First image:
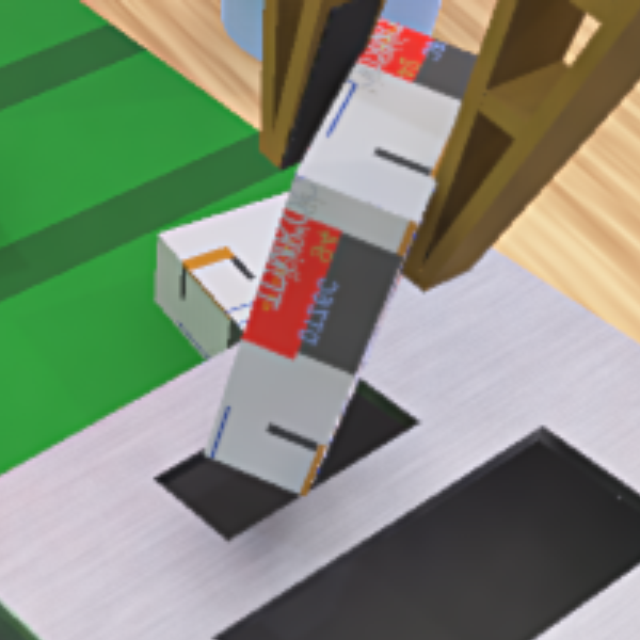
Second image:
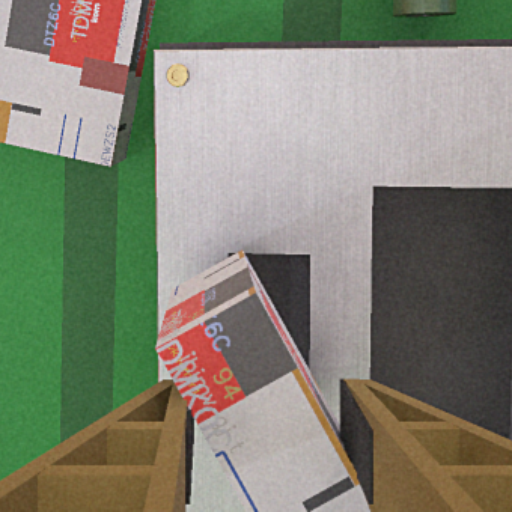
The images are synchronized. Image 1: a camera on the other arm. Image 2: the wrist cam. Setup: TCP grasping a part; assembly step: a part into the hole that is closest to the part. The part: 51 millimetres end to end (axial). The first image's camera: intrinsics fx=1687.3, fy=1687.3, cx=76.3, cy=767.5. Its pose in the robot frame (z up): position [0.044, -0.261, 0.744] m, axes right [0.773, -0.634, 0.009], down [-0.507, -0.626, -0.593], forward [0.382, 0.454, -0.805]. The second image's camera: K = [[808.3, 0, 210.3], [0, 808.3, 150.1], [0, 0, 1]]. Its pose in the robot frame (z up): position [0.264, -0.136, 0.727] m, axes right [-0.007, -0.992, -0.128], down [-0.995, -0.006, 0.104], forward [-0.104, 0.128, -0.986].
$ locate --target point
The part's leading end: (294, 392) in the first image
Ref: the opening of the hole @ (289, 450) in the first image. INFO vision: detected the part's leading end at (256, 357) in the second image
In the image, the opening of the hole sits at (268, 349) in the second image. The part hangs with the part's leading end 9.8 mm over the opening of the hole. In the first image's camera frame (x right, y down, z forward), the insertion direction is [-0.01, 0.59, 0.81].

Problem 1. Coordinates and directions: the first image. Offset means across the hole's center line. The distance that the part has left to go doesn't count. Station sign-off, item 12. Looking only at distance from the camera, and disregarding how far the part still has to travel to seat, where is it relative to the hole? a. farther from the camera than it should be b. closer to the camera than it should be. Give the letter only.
a

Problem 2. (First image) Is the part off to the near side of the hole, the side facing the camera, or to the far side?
far

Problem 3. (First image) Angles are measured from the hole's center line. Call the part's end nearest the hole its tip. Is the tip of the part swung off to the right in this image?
No.

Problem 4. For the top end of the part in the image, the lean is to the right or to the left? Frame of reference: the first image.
right

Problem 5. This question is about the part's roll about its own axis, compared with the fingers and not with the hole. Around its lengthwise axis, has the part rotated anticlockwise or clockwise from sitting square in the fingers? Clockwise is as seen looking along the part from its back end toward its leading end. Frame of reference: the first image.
Anticlockwise

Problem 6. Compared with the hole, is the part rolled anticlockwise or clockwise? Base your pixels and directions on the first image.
Anticlockwise

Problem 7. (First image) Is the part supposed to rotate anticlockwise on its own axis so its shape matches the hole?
No

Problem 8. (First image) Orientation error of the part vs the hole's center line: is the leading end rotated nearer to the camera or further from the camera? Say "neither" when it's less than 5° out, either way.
neither
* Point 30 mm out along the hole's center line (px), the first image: (311, 299)
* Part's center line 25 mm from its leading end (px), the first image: (341, 266)
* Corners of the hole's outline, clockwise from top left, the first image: (152, 478), (344, 366), (421, 422), (227, 541)
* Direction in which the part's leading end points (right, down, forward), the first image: [-0.17, 0.56, 0.81]
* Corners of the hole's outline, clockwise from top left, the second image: (228, 252), (310, 254), (309, 445), (228, 441)
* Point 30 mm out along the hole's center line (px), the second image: (259, 406)
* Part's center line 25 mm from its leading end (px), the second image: (264, 393)
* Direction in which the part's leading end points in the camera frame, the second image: [0.00, 0.00, 1.00]
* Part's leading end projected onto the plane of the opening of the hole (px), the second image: (259, 341)
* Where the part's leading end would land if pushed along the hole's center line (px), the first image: (288, 438)
